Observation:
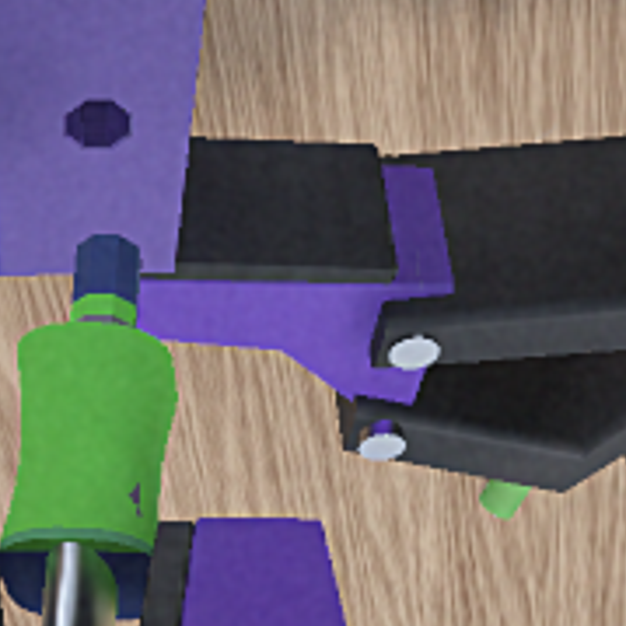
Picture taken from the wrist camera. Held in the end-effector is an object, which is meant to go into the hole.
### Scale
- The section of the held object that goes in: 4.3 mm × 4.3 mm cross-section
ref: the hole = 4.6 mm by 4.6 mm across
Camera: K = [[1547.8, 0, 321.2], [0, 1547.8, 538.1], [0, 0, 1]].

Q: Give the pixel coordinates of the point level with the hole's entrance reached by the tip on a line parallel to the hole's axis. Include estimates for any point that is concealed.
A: (96, 140)
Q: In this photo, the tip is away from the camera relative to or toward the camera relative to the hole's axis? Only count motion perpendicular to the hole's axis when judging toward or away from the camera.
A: away
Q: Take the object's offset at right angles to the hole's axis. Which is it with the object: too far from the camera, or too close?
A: Too far from the camera, 1.5 mm.
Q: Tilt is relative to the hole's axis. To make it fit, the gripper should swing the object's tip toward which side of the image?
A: Left
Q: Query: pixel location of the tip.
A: (109, 251)
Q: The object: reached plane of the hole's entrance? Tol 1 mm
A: no
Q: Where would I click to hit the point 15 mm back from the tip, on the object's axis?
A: (94, 440)
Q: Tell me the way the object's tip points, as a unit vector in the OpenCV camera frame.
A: [0.01, -0.91, 0.41]
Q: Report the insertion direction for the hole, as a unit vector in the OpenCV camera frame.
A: [-0.16, -0.86, 0.48]
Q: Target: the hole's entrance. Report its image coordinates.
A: (98, 126)
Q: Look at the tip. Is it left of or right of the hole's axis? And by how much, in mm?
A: left, 0.3 mm
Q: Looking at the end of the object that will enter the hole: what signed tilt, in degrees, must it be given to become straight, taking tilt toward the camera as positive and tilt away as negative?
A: -5°
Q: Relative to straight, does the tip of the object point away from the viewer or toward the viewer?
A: toward
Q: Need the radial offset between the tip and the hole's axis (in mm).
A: 1.5 mm
